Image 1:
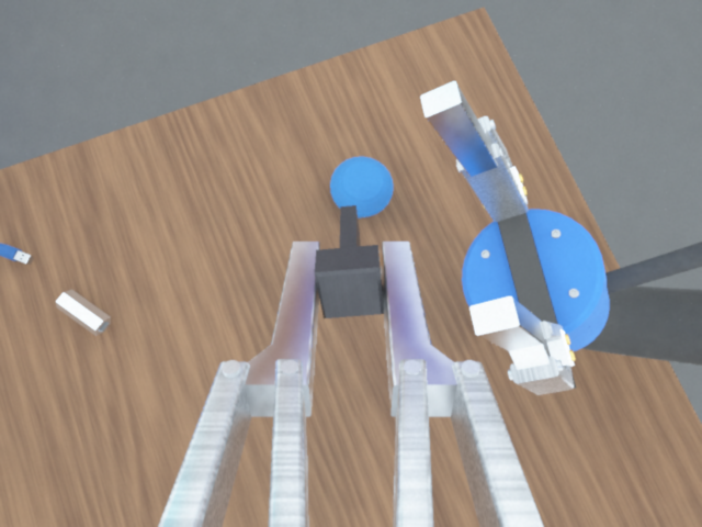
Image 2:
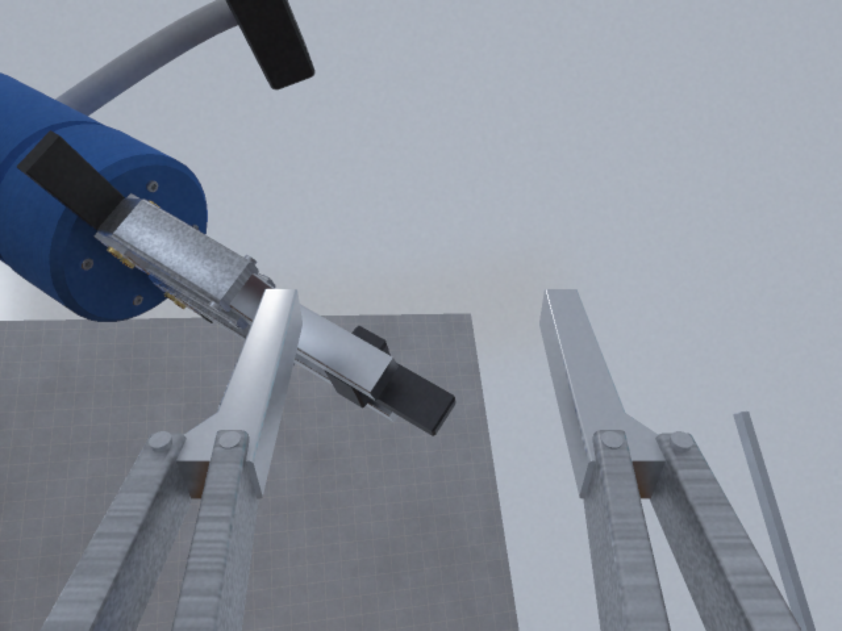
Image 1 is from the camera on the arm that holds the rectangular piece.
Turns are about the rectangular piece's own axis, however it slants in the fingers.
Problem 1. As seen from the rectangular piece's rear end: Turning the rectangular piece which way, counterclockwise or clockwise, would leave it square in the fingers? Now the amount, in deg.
6° clockwise
